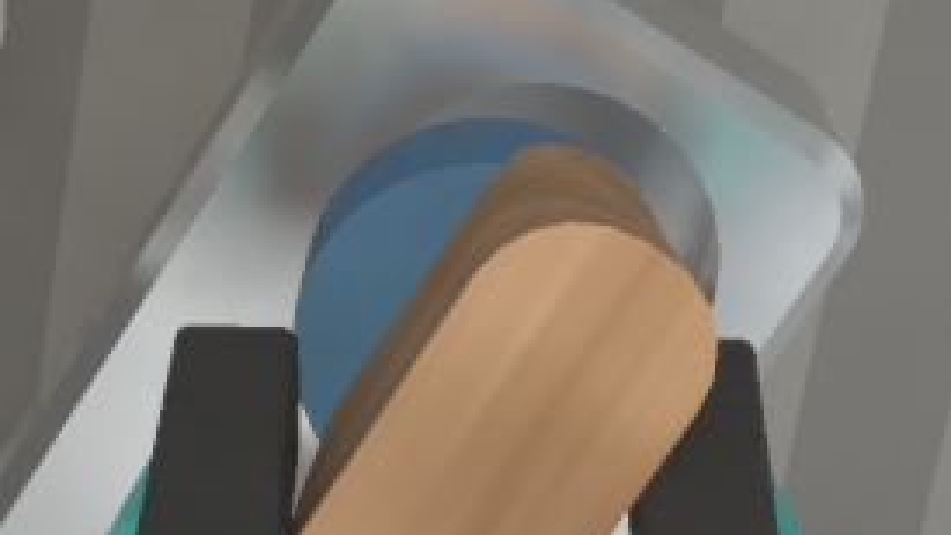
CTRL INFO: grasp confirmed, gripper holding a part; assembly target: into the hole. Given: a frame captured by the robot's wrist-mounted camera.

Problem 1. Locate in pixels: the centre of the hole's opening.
(536, 259)

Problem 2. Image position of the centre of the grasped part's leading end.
(488, 289)

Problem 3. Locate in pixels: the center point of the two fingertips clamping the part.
(463, 392)

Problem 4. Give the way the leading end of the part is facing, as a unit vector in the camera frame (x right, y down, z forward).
[0.03, -0.26, 0.97]

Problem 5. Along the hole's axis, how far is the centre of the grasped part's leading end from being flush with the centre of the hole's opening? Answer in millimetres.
6.3 mm

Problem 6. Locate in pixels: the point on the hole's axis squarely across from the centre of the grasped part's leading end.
(537, 290)

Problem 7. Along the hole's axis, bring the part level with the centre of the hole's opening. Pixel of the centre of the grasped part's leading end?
(488, 258)

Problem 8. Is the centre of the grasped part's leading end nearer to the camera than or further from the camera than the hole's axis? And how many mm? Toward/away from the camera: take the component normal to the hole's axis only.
Nearer, 0.1 mm

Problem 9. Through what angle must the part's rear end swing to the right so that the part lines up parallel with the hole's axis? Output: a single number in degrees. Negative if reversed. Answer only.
0.0
